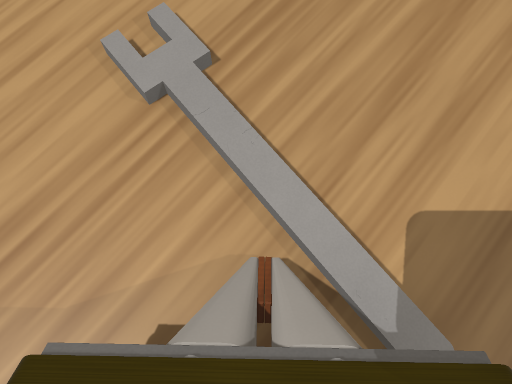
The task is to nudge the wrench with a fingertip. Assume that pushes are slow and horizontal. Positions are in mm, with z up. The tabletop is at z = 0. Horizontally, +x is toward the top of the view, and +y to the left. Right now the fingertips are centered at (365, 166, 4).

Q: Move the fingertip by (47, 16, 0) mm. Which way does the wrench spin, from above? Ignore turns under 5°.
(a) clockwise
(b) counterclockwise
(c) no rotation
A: c
